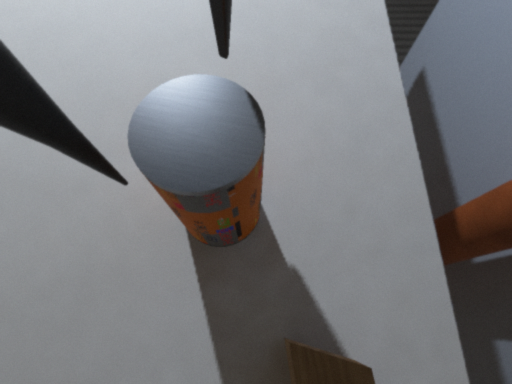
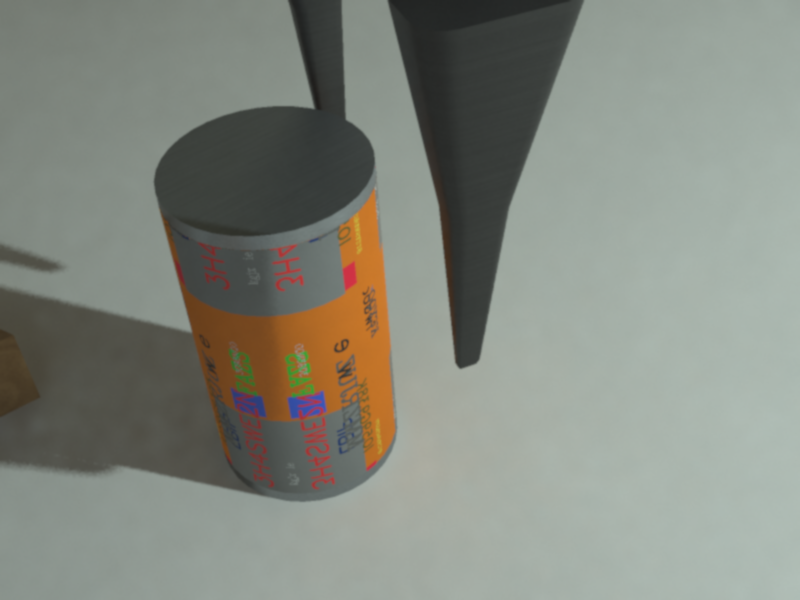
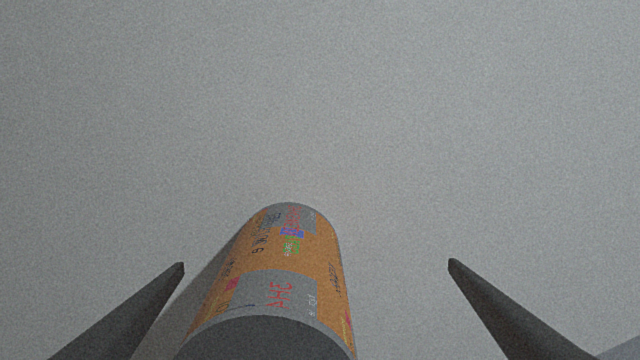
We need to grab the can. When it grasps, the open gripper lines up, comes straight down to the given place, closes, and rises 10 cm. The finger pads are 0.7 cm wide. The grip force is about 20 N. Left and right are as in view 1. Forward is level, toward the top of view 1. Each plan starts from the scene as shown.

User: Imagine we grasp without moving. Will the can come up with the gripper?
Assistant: No.

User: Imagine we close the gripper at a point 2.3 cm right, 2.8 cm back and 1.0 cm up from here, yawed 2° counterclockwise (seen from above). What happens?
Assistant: It's held firmly, and lifts cleanly.

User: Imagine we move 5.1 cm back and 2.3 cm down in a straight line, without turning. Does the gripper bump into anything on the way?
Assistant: Yes

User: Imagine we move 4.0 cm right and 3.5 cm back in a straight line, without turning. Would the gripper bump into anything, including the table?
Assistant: No.

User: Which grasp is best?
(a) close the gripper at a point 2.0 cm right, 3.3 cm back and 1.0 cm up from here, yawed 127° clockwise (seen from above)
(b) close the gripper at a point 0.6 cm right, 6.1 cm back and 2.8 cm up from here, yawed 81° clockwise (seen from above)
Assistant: (a)

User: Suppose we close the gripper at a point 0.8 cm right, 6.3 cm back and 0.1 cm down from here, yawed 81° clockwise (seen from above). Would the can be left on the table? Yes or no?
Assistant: Yes

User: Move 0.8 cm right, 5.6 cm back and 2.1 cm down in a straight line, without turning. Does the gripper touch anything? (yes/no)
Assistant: yes

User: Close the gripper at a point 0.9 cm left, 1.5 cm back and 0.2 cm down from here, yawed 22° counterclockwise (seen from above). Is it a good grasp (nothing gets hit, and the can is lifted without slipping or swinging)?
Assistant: No

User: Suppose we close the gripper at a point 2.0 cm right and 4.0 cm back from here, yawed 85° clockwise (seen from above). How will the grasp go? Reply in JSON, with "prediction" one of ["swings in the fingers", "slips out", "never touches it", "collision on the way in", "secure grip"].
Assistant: {"prediction": "secure grip"}
